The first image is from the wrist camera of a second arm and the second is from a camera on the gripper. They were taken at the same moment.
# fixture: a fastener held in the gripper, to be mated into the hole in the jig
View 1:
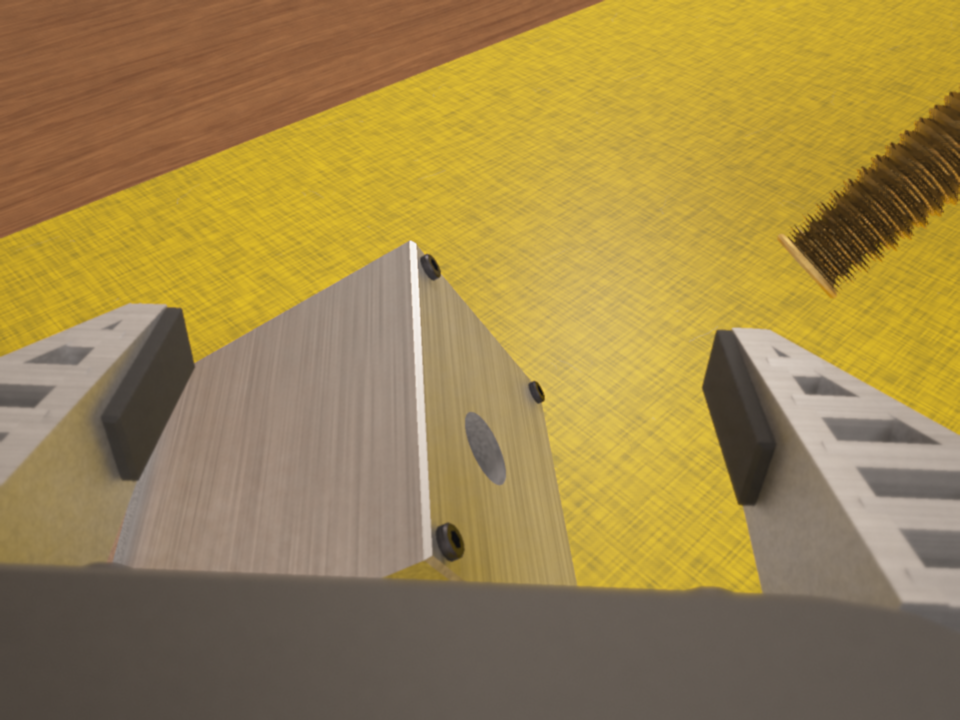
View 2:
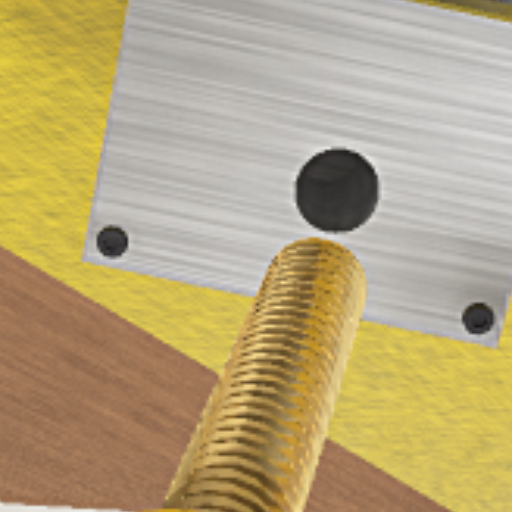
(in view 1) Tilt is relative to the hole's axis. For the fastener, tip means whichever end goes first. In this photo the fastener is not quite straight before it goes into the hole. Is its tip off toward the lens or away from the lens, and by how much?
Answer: Away from the lens, 4°
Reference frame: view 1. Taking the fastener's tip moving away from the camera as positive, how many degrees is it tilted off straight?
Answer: 4°
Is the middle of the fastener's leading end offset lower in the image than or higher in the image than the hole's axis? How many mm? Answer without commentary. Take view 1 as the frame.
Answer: 6 mm higher
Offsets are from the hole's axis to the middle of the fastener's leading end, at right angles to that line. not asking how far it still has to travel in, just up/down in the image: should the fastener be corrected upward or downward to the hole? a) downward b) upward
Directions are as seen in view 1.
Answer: a
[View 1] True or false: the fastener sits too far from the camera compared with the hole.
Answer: True
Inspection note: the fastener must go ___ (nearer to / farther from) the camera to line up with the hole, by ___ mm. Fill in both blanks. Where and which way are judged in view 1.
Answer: Nearer to, 1 mm
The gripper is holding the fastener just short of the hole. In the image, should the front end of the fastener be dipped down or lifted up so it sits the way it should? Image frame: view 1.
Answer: up
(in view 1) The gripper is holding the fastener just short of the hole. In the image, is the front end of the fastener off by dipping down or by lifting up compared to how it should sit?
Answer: down
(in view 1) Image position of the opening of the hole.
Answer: [485, 448]
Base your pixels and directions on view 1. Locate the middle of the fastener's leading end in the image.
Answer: [803, 268]
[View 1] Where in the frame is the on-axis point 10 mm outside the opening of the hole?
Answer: [527, 428]
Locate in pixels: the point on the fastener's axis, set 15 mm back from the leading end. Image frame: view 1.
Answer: [873, 212]
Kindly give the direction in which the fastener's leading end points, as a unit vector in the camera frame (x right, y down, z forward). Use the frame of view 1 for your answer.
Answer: [-0.69, 0.63, 0.35]
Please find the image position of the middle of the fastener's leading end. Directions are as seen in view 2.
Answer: [316, 283]
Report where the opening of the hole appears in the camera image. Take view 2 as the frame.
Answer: [337, 191]
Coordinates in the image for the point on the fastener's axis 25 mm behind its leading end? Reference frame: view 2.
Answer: [289, 357]
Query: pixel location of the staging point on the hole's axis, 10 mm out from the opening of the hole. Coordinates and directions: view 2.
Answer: [338, 200]
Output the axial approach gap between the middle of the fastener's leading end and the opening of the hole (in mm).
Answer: 71
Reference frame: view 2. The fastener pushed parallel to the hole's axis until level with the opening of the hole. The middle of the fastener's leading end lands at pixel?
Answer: [308, 199]
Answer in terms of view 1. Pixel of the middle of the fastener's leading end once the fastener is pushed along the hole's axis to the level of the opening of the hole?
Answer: [476, 422]
